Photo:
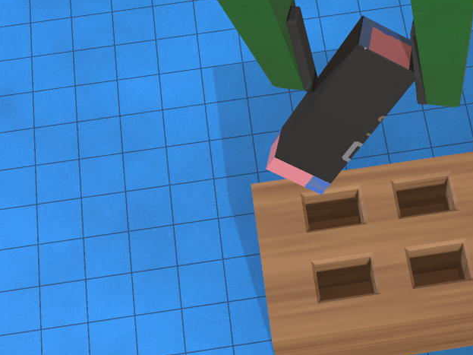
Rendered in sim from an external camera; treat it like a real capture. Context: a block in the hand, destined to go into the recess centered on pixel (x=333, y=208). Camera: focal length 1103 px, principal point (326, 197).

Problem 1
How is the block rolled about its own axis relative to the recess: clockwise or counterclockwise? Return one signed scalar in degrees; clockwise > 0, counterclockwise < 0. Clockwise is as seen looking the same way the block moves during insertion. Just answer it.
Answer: +20.3

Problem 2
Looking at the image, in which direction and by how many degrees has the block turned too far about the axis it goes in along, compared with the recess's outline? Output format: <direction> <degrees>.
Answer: clockwise 20.3

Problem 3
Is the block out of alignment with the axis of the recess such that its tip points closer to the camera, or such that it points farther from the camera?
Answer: Closer

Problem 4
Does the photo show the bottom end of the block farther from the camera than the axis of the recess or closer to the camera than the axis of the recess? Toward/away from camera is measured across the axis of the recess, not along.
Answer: Closer

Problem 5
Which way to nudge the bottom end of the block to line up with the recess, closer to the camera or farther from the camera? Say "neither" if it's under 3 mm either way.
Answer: Farther

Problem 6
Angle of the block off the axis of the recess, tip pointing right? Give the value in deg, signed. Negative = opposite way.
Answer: -29.8

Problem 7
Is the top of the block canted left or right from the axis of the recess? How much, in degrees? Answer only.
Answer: 29.8 degrees right

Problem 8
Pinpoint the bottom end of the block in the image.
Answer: (296, 167)

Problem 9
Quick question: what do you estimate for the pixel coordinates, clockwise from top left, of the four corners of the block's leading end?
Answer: (272, 140), (326, 165), (321, 195), (265, 169)

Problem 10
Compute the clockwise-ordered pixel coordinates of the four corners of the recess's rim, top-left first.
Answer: (304, 195), (358, 187), (364, 221), (309, 229)

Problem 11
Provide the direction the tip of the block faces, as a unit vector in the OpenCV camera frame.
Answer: [-0.46, 0.56, 0.69]

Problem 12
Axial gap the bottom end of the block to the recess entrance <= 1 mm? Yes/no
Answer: No

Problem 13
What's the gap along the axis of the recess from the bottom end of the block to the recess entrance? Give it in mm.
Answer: 47.0 mm

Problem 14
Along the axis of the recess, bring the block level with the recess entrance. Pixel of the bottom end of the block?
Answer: (305, 249)
